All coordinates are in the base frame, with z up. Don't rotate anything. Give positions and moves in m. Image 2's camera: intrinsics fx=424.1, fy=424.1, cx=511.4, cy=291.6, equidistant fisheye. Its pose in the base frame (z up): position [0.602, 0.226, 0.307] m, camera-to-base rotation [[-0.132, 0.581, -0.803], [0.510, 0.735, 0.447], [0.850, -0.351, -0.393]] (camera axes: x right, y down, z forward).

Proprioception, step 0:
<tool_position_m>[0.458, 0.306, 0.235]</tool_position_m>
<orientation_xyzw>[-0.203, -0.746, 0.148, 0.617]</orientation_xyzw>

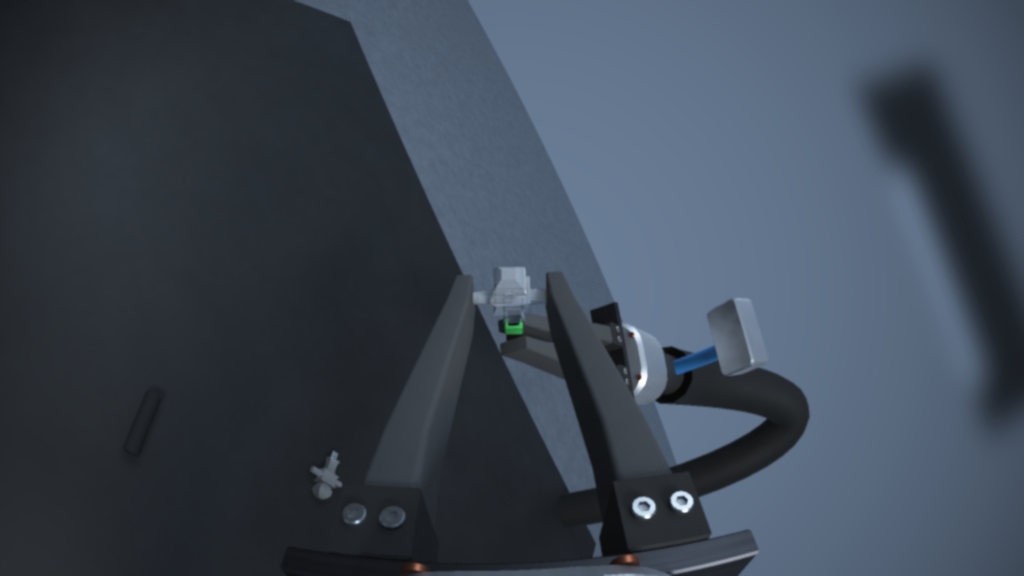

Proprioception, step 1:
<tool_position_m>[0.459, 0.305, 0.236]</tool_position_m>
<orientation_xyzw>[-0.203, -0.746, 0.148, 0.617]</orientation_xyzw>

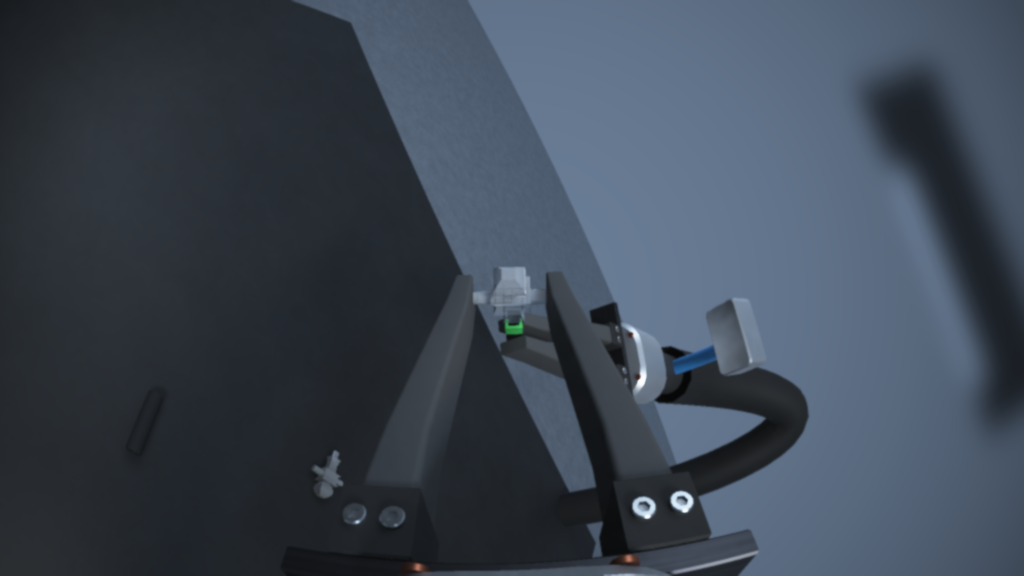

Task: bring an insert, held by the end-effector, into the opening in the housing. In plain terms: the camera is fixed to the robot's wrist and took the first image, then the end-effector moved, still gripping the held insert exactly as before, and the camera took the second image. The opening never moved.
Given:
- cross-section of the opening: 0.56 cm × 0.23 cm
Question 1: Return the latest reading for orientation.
[-0.203, -0.746, 0.148, 0.617]
